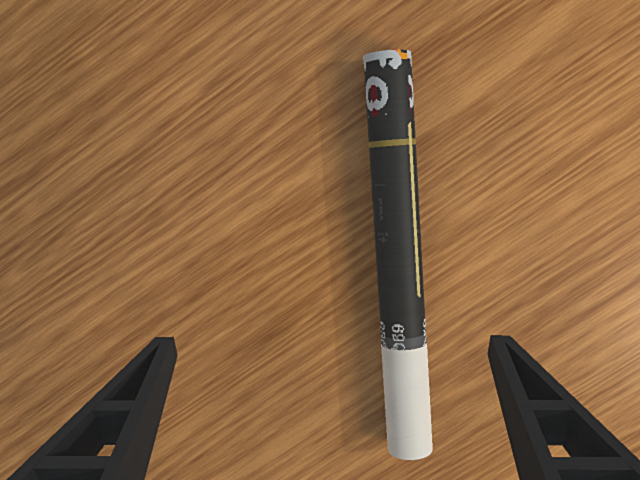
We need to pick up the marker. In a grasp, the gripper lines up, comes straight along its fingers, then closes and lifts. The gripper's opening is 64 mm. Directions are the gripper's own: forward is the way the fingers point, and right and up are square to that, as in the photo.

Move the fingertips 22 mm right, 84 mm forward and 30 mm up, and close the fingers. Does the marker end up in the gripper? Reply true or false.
false
